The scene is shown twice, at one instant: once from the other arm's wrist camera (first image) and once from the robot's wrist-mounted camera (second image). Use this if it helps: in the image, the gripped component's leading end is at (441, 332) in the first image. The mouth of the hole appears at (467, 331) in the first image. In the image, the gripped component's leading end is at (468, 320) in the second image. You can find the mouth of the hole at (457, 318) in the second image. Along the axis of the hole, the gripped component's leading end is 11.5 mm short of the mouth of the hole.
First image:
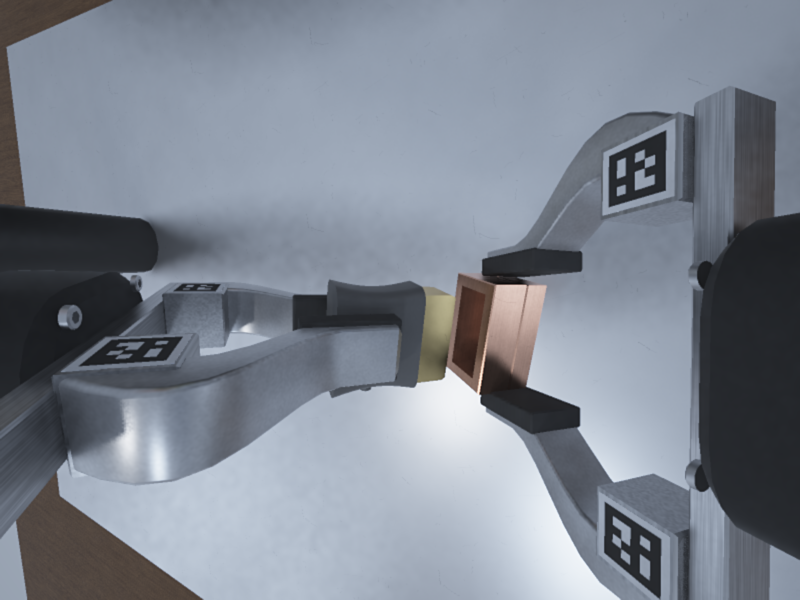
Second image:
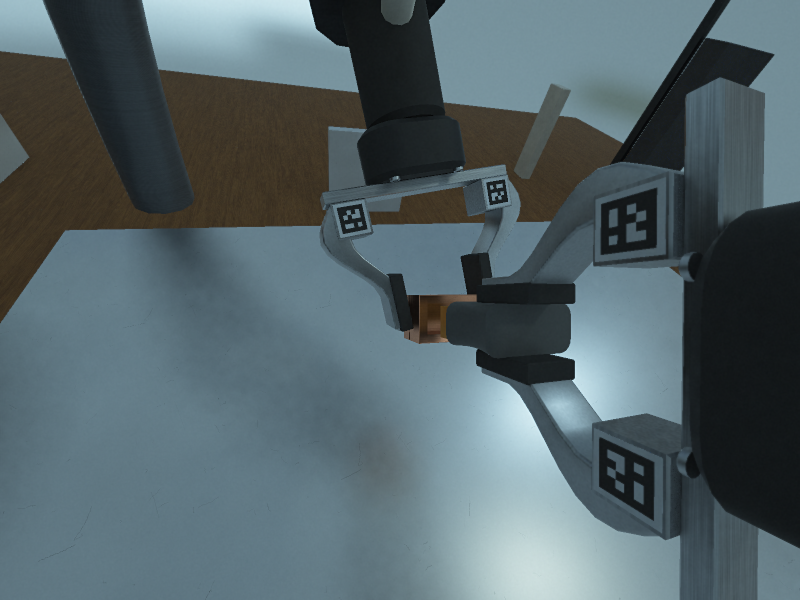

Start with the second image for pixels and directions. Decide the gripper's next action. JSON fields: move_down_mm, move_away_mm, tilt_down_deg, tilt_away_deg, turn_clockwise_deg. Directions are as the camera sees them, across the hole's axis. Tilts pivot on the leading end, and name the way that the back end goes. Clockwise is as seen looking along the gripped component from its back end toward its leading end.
{"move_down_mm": -0.1, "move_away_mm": 0.0, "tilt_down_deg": 0, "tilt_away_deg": 0, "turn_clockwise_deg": 0}
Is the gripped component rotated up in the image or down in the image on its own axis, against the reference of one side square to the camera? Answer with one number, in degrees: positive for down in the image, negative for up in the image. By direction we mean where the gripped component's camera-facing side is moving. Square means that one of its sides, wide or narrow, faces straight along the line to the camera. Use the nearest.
9
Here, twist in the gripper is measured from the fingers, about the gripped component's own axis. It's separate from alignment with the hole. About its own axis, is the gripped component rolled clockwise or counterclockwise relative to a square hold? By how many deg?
0 deg
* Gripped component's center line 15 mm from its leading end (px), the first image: (404, 334)
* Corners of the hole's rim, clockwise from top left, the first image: (462, 285), (485, 294), (472, 378), (451, 361)
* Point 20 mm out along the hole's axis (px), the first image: (420, 333)
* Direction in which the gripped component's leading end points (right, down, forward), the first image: [0.93, -0.01, 0.37]
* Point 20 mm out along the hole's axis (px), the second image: (478, 321)
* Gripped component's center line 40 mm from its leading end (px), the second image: (528, 329)
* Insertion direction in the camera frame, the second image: [-0.32, -0.02, 0.95]
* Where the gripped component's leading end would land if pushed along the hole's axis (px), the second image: (457, 318)
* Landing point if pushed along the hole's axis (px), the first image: (467, 330)
